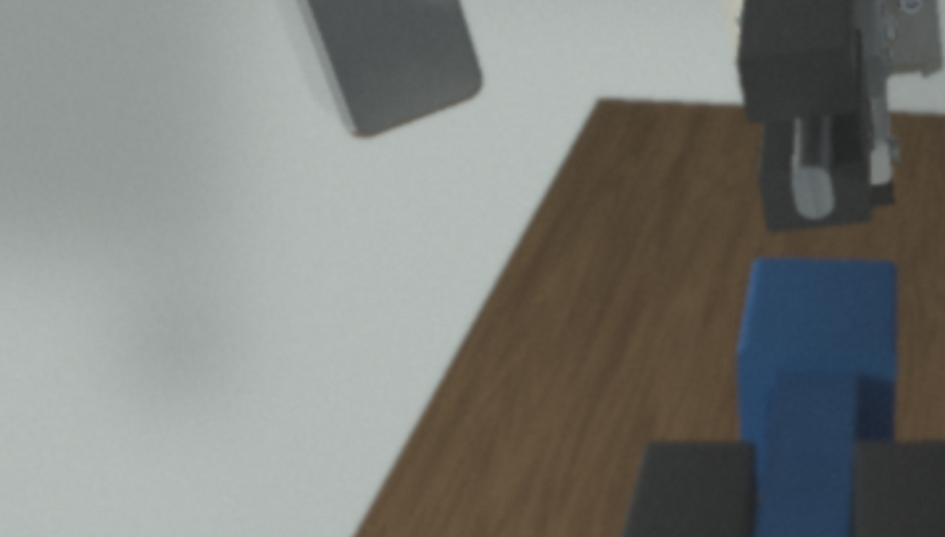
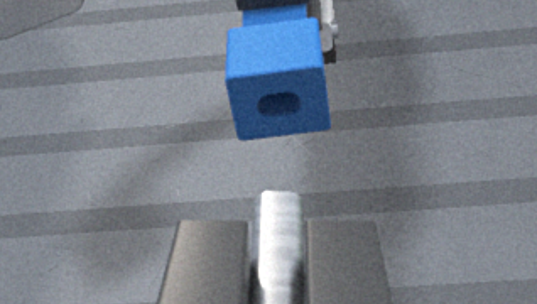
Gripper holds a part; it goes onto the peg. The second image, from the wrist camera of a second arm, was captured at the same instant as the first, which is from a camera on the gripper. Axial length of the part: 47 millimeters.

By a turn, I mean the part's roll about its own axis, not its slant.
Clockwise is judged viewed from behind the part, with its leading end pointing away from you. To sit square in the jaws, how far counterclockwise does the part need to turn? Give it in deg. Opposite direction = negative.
0

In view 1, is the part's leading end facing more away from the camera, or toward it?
away
